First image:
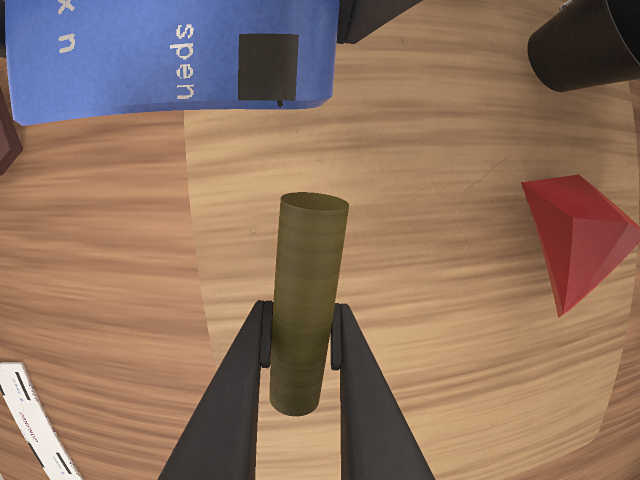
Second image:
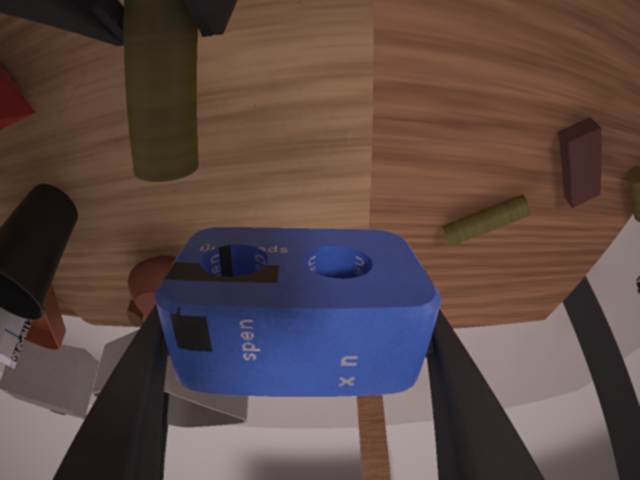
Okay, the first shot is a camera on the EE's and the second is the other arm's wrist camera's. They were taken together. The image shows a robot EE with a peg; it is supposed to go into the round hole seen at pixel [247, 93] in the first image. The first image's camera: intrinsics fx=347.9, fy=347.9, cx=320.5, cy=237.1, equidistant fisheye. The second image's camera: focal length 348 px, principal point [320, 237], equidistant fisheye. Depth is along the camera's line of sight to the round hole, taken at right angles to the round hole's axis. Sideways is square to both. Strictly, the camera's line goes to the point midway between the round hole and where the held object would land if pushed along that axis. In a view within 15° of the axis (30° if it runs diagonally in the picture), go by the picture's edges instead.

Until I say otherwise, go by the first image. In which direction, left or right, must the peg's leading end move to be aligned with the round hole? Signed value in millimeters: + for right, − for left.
-12.8
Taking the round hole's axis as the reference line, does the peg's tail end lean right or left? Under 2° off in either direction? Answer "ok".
left
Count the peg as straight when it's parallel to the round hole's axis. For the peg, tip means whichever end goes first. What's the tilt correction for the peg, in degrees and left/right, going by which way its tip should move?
4° left
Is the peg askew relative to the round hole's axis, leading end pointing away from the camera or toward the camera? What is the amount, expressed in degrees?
away, 9°
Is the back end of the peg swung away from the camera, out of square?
No
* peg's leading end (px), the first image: [315, 200]
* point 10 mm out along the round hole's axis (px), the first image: [247, 148]
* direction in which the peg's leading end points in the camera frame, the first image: [0.11, -0.93, -0.35]
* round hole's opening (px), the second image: [234, 259]
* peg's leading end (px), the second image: [166, 167]
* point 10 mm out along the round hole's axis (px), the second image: [231, 214]
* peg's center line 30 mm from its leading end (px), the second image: [161, 10]
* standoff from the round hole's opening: 19.8 mm
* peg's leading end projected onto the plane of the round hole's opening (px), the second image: [176, 258]
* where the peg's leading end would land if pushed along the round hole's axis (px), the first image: [321, 96]
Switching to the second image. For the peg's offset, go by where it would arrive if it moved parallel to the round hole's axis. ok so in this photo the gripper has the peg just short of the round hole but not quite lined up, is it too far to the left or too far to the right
too far to the left
